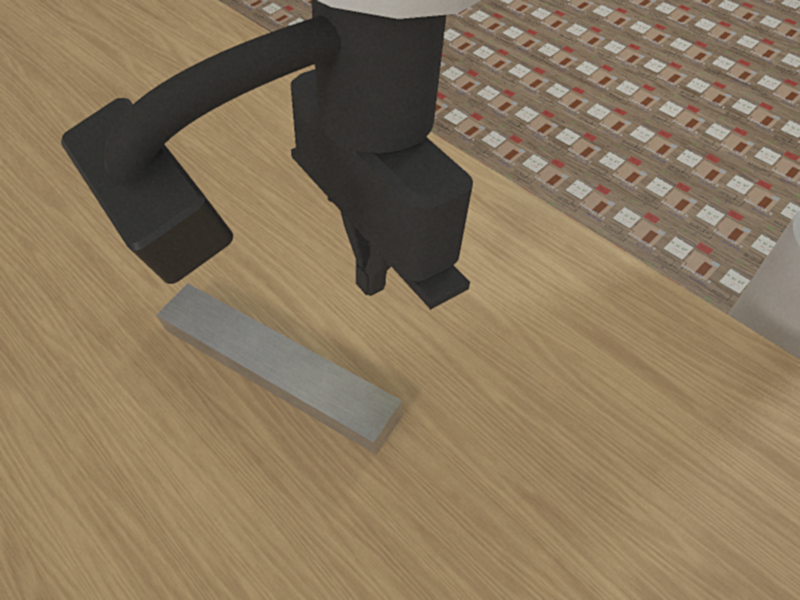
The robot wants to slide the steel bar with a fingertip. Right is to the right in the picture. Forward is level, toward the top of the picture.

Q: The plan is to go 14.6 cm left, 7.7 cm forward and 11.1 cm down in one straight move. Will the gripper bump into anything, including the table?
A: Yes.
